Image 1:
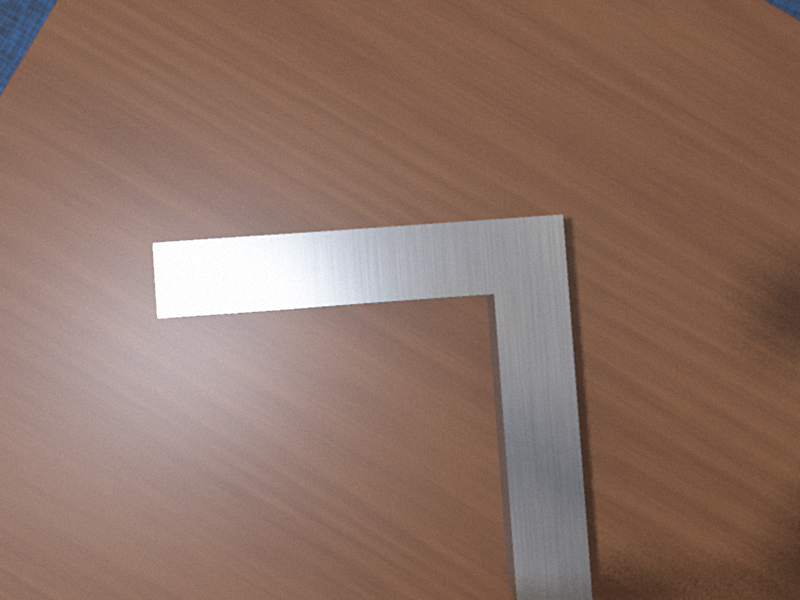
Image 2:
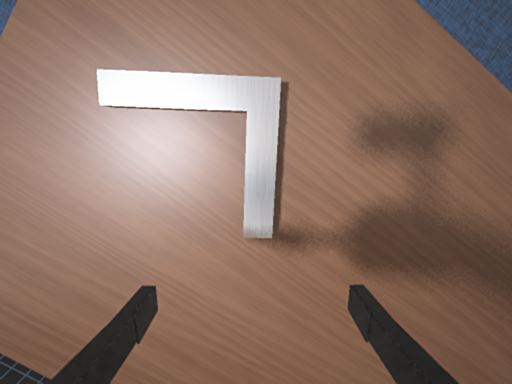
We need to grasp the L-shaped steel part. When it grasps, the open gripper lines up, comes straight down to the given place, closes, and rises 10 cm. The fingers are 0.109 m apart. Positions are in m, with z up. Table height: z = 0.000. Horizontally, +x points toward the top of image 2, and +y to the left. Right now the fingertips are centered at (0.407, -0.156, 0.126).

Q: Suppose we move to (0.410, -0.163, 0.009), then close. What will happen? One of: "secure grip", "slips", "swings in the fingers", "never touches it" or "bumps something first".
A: swings in the fingers
